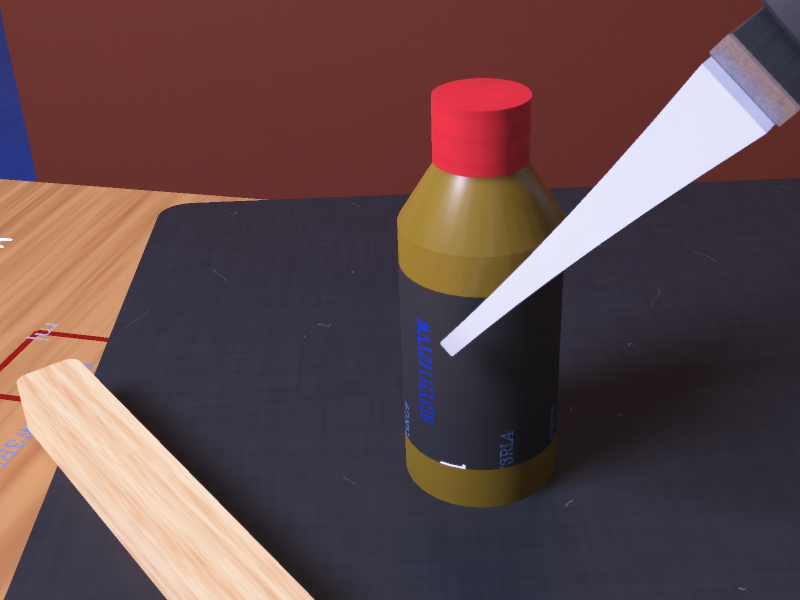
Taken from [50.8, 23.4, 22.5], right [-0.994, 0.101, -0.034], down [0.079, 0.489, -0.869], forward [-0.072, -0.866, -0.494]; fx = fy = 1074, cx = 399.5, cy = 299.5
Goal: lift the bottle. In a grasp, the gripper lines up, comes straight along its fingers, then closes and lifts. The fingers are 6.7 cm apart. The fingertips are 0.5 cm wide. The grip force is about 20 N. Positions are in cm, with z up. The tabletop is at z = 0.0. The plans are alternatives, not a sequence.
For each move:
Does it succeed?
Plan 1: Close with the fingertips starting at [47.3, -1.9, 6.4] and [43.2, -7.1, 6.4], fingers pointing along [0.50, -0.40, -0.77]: Yes
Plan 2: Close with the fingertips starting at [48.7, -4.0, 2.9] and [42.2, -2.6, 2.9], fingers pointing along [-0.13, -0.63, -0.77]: No
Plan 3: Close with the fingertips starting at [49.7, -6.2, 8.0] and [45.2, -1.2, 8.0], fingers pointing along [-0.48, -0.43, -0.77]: No
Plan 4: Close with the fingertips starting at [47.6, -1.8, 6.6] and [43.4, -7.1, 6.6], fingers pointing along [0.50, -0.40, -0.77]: Yes
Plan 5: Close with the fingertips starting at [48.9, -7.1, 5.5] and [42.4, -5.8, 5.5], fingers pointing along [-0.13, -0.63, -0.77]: Yes
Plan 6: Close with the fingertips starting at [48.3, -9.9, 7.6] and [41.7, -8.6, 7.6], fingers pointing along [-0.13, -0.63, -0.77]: Yes
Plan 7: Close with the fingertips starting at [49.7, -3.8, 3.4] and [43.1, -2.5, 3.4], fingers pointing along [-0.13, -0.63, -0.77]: No
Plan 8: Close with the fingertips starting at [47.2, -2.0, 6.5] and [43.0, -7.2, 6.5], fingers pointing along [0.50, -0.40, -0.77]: Yes
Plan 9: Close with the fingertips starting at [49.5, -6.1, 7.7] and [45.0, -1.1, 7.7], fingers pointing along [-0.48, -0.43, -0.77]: No
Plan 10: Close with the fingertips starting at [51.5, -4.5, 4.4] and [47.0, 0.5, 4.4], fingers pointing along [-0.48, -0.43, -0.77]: No
